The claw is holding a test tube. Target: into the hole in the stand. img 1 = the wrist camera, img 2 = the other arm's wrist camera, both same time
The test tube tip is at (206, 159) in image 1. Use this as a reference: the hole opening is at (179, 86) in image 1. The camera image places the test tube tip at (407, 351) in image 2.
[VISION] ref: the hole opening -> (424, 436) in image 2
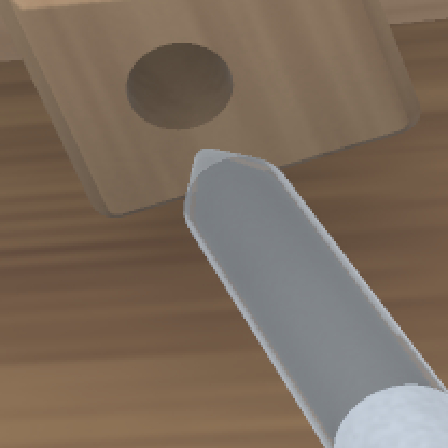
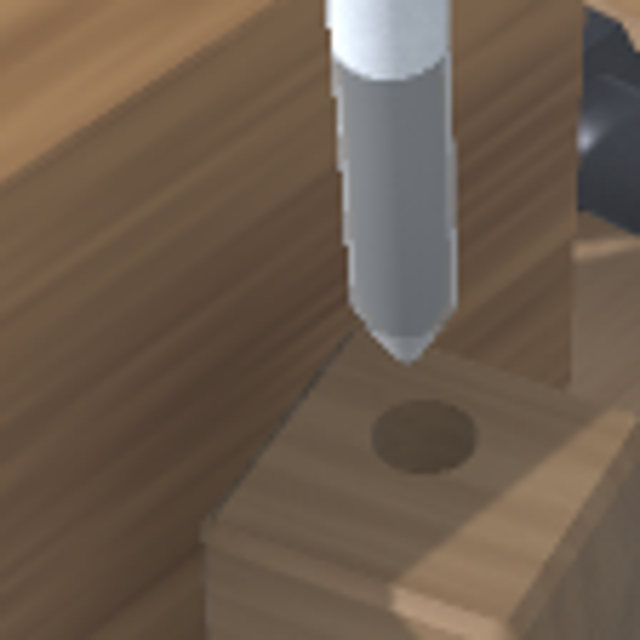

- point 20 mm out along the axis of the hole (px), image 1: (210, 207)
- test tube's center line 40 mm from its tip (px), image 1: (376, 406)
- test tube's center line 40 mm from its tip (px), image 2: (392, 70)
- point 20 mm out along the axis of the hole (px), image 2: (424, 279)
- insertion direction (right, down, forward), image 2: [-0.03, 0.67, 0.74]
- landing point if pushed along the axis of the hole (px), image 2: (408, 436)
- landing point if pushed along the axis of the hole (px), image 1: (190, 96)
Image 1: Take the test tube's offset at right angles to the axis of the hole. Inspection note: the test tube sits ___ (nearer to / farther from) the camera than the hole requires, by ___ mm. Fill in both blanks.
Farther from, 1.3 mm
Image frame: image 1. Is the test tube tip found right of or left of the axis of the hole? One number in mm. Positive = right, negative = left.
+0.8
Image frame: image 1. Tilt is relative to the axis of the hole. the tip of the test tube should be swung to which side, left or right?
right
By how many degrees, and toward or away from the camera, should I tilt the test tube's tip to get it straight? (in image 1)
5 degrees, toward the camera.
